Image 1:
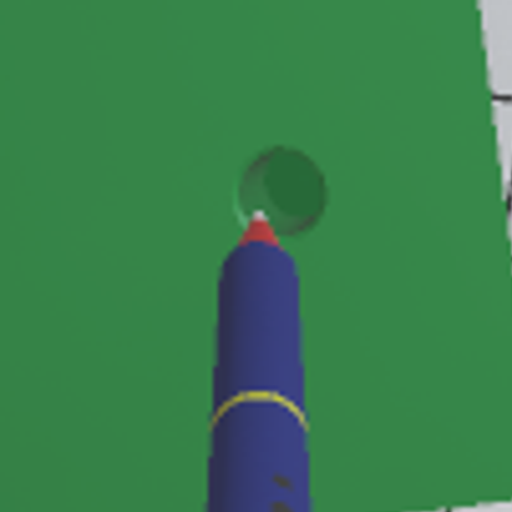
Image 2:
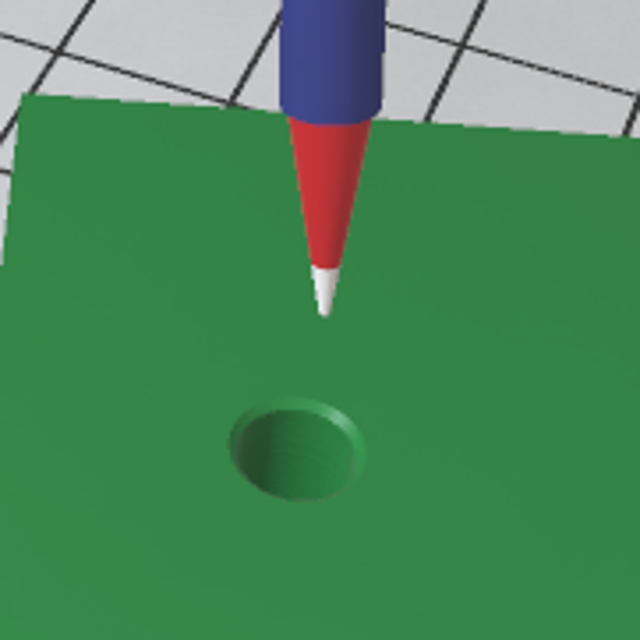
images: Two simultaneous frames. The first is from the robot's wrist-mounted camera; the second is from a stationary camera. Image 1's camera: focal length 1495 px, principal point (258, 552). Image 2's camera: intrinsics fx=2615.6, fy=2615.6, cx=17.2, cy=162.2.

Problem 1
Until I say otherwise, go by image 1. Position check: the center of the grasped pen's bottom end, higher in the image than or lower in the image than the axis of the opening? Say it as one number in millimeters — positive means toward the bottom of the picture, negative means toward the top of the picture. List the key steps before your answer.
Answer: Leading end at (258, 213), opening at (279, 195)
Gap along the axis ≈ 18.2 mm
Pushed straight in, it lands at (275, 201)
Its miss has a component of 6.1 px toward the bottom of the picture
Scale that way ≈ 7.28 px/mm
Offset = 6.1 / 7.28 = 0.8 mm
So: 0.8
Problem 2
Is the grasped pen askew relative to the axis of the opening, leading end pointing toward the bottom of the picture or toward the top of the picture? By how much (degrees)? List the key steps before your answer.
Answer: Leading end at (258, 213)
50 mm back along its center line: (258, 388)
If it were straight, that would be at (191, 261)
The difference has a component of 128.9 px toward the bottom of the picture
At about 10.05 px/mm, that's 128.9 / 10.05 = 12.8 mm
Its back end leans asin(12.8 / 50) = 15° that way, so its leading end points toward the top of the picture
So: 15° up
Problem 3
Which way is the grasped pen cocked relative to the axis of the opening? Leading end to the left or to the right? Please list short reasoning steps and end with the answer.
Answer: Leading end at (258, 213)
50 mm back along its center line: (258, 388)
If it were straight, that would be at (191, 261)
The difference has a component of 62.6 px to the right
At about 10.07 px/mm, that's 62.6 / 10.07 = 6.2 mm
Its back end leans asin(6.2 / 50) = 7° that way, so its leading end points to the left
So: Left
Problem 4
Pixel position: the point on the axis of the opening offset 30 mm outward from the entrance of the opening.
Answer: (250, 215)
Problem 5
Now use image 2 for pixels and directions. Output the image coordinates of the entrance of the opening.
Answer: (297, 448)
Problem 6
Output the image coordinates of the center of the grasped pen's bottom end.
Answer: (324, 313)
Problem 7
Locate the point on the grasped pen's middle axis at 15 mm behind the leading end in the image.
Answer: (328, 168)
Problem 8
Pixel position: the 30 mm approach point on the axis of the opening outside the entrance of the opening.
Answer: (331, 227)
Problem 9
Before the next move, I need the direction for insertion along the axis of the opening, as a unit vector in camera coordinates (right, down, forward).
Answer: [-0.03, 0.73, 0.68]
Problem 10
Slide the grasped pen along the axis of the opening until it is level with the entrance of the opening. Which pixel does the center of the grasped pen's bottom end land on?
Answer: (304, 443)
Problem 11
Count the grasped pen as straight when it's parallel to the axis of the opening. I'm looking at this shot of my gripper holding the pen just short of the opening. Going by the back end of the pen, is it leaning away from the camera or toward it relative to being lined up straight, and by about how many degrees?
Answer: Away from the camera, 15°
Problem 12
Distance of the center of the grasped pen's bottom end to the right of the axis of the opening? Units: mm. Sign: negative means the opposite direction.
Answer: 0.6
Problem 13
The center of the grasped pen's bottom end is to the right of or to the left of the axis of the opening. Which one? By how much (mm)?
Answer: 0.6 mm right
